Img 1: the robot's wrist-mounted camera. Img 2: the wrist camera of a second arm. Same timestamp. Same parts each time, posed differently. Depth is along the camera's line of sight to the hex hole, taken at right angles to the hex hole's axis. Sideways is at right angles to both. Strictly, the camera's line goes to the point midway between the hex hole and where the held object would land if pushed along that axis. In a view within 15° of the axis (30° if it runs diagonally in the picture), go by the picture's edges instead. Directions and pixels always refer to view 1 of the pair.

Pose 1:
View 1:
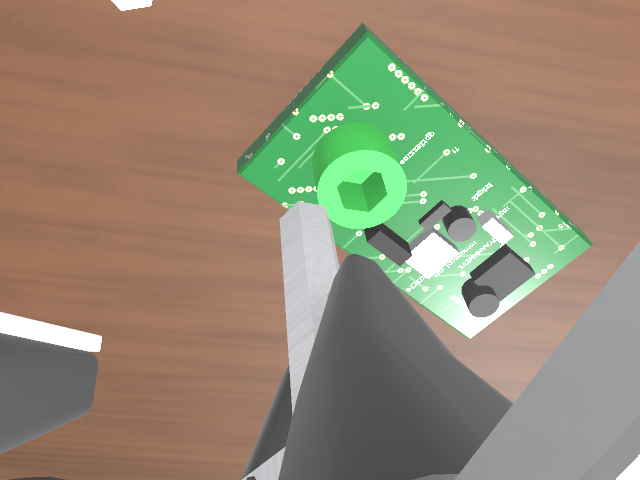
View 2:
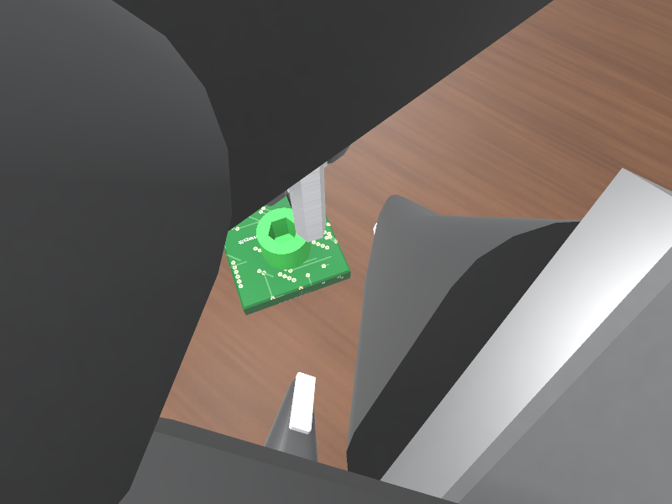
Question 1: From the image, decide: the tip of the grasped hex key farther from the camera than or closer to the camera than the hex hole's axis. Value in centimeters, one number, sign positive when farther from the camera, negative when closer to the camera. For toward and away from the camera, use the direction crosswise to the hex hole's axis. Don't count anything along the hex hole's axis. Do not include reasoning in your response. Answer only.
-0.3
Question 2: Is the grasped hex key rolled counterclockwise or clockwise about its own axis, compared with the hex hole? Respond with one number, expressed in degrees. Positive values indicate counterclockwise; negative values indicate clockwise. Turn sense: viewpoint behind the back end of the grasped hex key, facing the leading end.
-2
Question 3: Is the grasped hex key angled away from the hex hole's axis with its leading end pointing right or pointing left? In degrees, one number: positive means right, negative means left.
0
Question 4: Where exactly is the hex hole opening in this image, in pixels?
(362, 191)
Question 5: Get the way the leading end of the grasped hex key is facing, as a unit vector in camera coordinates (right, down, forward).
[-0.09, -0.56, 0.82]

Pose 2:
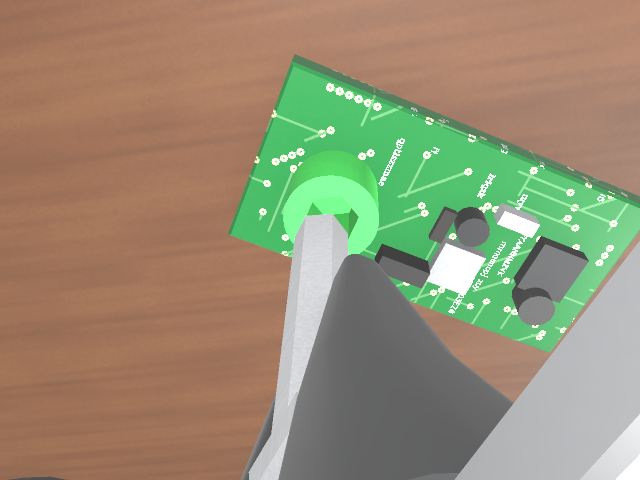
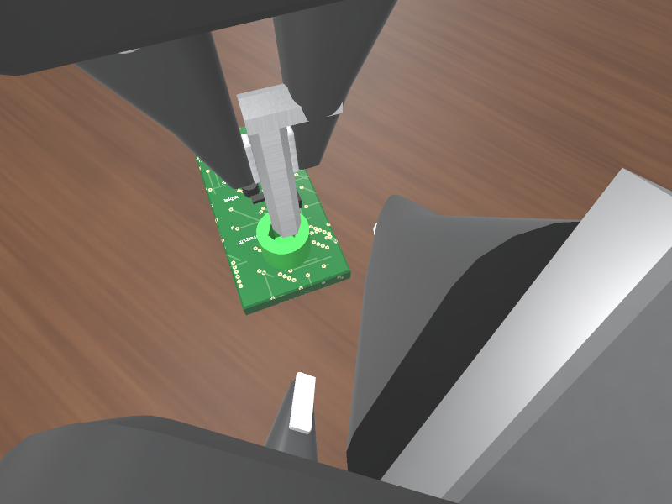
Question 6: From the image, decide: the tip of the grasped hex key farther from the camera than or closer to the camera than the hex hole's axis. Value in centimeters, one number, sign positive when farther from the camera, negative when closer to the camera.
0.1
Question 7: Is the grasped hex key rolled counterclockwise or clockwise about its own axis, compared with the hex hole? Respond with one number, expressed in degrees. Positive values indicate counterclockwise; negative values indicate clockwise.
-4
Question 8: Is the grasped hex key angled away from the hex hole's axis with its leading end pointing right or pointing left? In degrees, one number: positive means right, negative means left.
-2
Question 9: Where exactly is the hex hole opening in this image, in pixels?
(331, 219)
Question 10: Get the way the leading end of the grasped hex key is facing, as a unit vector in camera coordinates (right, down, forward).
[0.02, -0.48, 0.87]

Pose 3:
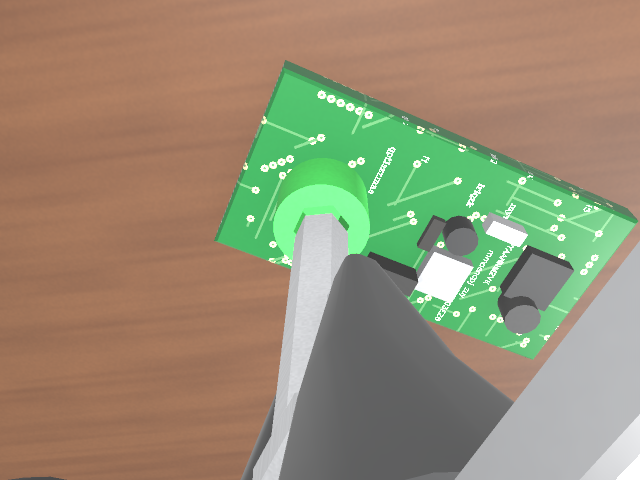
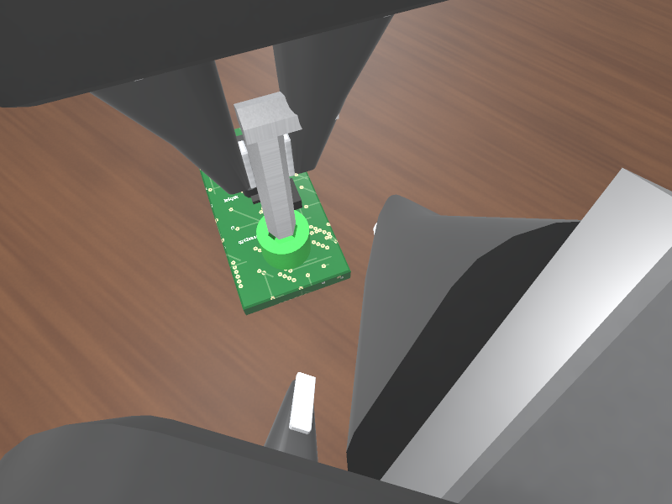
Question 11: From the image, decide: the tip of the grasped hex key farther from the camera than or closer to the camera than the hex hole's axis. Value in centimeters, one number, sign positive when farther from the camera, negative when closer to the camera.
0.0
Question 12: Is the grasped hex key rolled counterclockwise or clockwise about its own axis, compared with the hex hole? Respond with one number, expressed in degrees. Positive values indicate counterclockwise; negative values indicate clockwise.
0
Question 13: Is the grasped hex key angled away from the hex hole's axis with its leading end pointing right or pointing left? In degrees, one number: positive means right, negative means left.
0
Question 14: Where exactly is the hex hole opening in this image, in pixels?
(321, 228)
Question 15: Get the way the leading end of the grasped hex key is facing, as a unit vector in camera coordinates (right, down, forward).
[0.02, -0.49, 0.87]

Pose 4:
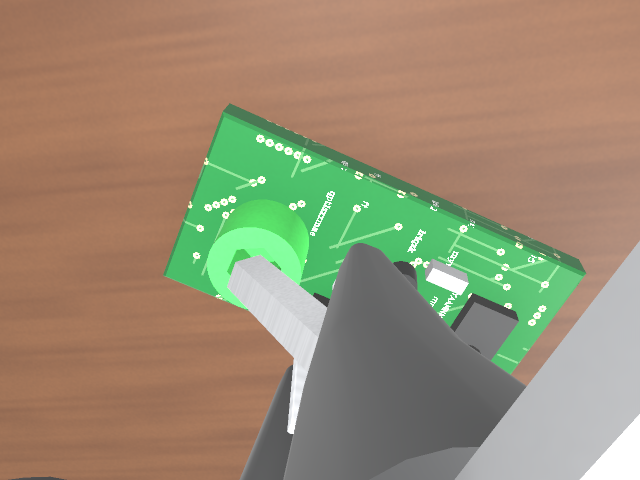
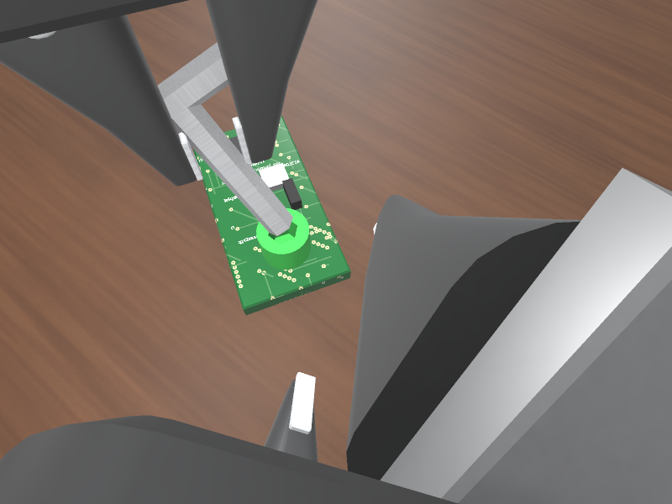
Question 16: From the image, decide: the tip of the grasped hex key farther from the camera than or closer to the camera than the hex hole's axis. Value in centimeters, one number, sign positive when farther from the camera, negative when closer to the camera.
0.0
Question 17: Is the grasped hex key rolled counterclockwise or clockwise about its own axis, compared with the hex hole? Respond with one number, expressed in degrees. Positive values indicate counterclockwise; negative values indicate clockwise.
0
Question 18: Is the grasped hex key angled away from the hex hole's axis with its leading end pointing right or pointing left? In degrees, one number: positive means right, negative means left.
-25
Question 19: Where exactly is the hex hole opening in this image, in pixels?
(254, 270)
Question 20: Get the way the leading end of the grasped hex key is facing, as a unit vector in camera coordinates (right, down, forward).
[-0.43, -0.26, 0.86]

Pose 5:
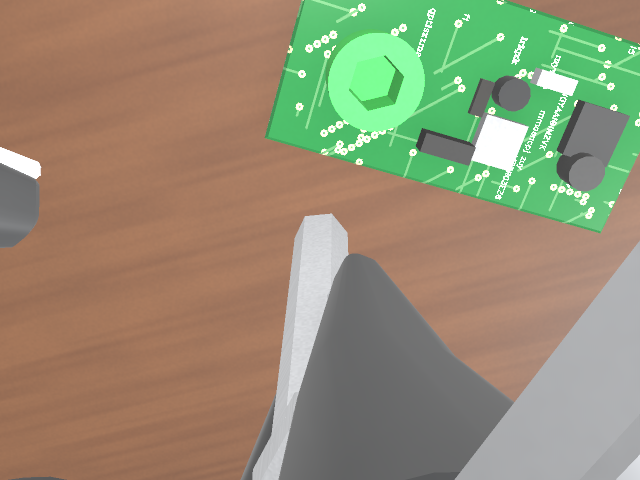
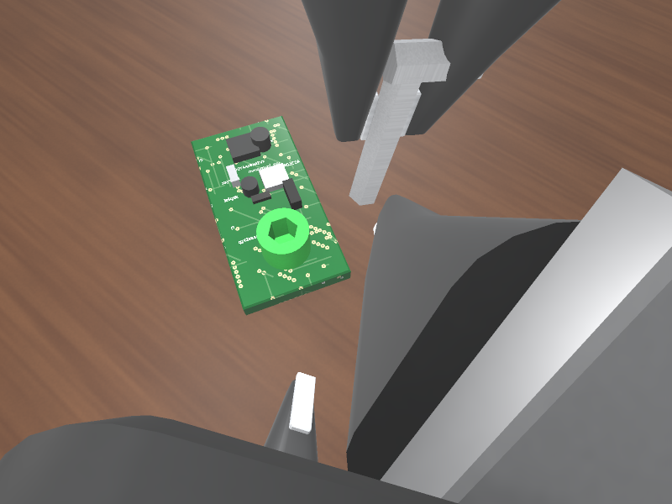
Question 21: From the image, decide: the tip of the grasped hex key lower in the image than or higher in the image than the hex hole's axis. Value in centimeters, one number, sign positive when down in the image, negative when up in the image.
2.4
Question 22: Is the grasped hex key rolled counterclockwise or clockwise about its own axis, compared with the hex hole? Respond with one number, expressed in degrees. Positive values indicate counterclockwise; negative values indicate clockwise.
-7
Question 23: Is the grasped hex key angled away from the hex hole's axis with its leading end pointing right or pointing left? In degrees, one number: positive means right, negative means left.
3
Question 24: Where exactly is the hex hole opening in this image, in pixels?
(376, 83)
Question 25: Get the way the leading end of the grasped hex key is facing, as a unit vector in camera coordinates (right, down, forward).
[0.02, -0.48, 0.87]

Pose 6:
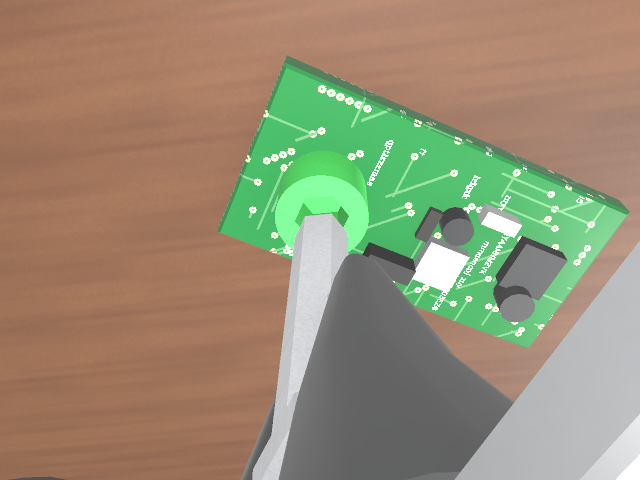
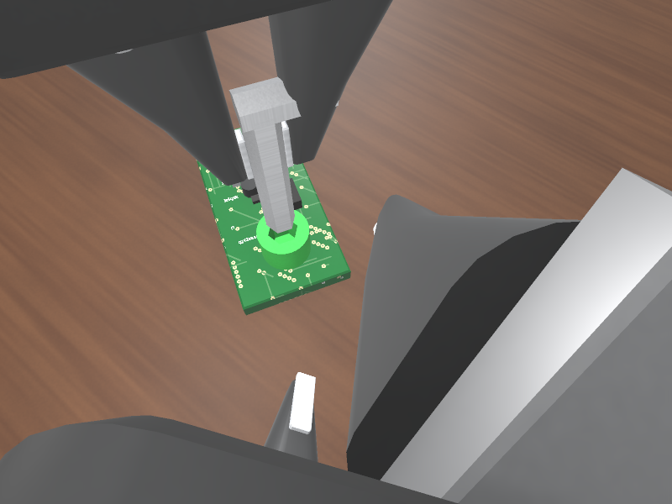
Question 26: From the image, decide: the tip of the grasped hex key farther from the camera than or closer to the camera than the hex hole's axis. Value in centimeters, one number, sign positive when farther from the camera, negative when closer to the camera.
0.0
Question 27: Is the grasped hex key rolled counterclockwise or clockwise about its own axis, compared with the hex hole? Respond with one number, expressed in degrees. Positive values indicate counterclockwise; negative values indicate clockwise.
0
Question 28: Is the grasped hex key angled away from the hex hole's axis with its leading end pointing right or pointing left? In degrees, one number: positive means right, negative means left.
0
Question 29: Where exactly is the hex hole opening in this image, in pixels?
(321, 218)
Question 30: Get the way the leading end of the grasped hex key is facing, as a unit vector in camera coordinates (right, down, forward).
[0.02, -0.48, 0.87]
